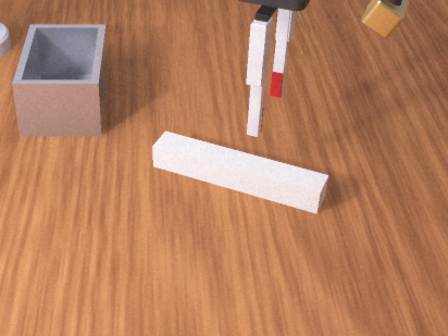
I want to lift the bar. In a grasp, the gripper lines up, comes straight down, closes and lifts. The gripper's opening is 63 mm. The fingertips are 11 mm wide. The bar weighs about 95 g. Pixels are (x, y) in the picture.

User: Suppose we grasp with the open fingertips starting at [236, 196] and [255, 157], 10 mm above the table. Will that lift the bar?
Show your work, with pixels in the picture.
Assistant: Way in: clear.
The fingers overlap it by 14 mm from their tips.
Width at the pads: 27 mm
Once gripped, the pads press on it about 5° from head-on.
Weight: about 95 g
Center of mass: [237, 170], 9 mm horizontally from the middle of where it's gripped
The pads can hold that.
Answer: Yes.
